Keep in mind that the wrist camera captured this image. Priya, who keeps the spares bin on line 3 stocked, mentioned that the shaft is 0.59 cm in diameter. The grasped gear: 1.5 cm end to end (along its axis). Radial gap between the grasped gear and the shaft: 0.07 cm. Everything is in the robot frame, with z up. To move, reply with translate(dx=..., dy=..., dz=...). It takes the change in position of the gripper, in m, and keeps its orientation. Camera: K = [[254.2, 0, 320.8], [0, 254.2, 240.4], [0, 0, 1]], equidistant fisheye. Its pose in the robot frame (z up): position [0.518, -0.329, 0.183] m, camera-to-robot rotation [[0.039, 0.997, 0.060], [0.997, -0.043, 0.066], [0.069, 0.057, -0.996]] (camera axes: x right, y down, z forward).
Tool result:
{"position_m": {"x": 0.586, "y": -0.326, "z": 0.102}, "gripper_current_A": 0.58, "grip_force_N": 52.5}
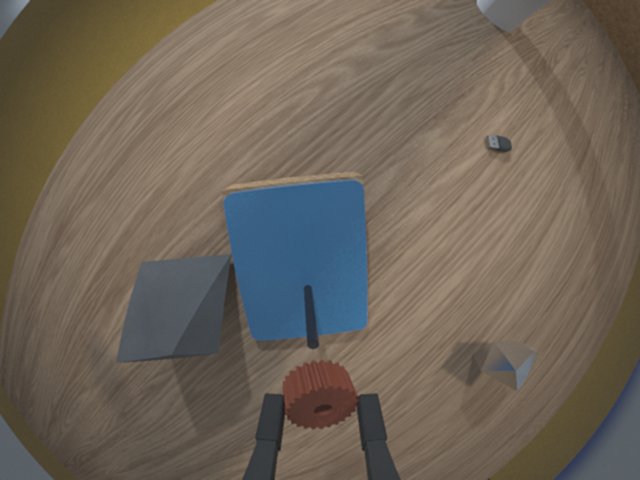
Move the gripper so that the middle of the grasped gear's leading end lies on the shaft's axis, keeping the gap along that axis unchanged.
translate(dx=-0.004, dy=0.000, dz=0.001)
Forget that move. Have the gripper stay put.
translate(dx=0.000, dy=0.000, dz=0.000)
